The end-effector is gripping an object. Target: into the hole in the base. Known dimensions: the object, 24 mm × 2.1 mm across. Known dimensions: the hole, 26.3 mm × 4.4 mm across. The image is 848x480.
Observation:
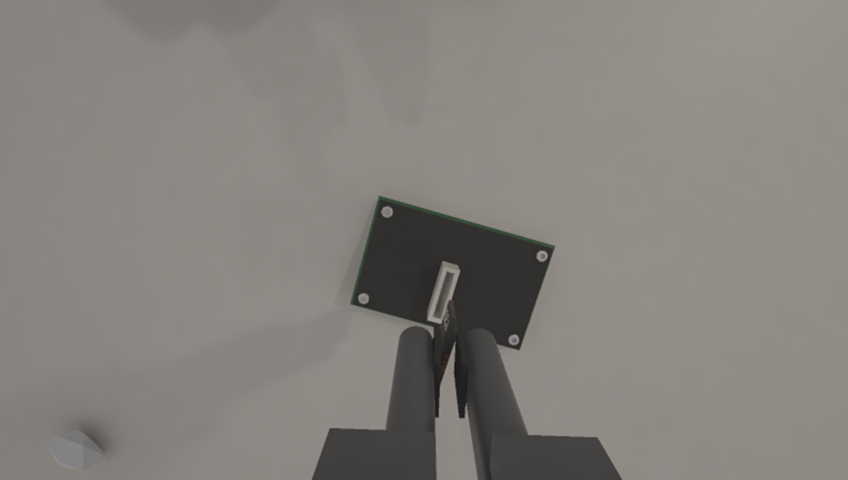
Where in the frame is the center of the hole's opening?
[443, 295]
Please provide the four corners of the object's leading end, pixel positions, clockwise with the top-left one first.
[448, 299], [453, 300], [438, 346], [433, 345]
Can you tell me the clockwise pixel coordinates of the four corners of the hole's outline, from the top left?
[446, 271], [454, 273], [440, 319], [432, 317]
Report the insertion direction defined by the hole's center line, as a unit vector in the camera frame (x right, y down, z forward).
[0.00, -0.15, 0.99]
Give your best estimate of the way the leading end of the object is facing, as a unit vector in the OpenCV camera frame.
[0.01, -0.22, 0.97]
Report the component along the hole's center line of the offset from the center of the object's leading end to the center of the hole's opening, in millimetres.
29.8 mm
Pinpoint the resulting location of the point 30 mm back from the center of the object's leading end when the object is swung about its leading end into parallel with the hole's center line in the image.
[446, 351]
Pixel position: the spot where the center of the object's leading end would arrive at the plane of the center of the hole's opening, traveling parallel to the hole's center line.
[440, 303]
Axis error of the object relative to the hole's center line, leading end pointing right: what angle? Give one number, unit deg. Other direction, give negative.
1.0
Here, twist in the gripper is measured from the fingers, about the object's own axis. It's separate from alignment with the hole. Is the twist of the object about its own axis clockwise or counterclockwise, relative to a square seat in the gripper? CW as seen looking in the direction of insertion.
Clockwise
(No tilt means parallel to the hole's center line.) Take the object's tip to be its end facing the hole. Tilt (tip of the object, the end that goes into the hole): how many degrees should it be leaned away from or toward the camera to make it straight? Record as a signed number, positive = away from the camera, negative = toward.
4.0°
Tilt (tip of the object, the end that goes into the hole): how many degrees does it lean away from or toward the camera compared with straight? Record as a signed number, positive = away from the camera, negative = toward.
-4.0°
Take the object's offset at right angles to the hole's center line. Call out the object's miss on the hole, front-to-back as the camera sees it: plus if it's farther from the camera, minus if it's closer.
+3.9 mm
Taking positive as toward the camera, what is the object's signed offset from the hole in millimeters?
-3.9 mm
